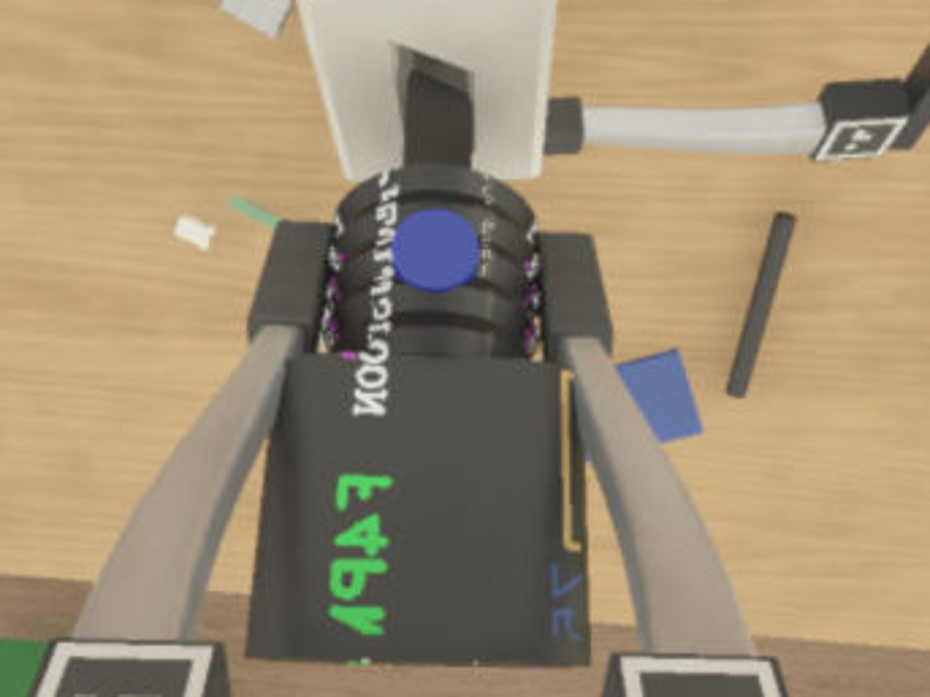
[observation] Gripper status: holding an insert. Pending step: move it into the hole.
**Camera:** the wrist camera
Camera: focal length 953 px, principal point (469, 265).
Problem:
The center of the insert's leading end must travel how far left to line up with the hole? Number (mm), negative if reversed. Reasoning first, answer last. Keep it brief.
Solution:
Tip at (439, 125), hole at (437, 115)
Gap along the axis ≈ 0.8 mm
Pushed straight in, it lands at (439, 121)
Its miss has a component of 2.2 px right
Scale that way ≈ 5.56 px/mm
Offset = 2.2 / 5.56 = 0.4 mm
=> 0.4
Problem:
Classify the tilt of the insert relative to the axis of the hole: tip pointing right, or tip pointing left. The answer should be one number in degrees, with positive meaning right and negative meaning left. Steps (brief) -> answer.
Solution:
Tip at (439, 125)
50 mm back along its center line: (429, 393)
If it were straight, that would be at (438, 392)
The difference has a component of 9.6 px left
At about 6.28 px/mm, that's 9.6 / 6.28 = 1.5 mm
Its tail end leans asin(1.5 / 50) = 2° that way, so its tip points right
=> 2
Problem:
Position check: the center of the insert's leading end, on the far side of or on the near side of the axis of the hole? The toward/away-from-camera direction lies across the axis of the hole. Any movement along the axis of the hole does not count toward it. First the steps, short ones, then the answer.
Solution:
Tip at (439, 125), hole at (437, 115)
Gap along the axis ≈ 0.8 mm
Pushed straight in, it lands at (439, 121)
Its miss has a component of 6.2 px to the far side
Scale that way ≈ 3.09 px/mm
Offset = 6.2 / 3.09 = 2.0 mm
=> far side
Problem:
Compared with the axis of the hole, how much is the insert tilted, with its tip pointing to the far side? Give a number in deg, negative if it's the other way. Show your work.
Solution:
Tip at (439, 125)
50 mm back along its center line: (429, 393)
If it were straight, that would be at (438, 392)
The difference has a component of 1.8 px to the far side
At about 1.85 px/mm, that's 1.8 / 1.85 = 1.0 mm
Its tail end leans asin(1.0 / 50) = 1° that way, so its tip points to the near side
=> -1
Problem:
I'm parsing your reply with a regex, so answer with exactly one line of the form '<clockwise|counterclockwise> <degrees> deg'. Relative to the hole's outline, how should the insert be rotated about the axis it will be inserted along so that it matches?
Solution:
counterclockwise 4 deg
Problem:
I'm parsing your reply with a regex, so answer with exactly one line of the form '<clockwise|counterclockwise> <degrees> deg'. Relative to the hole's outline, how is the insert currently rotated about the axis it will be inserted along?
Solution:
clockwise 4 deg
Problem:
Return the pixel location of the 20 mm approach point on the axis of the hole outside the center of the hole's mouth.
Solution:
(437, 214)
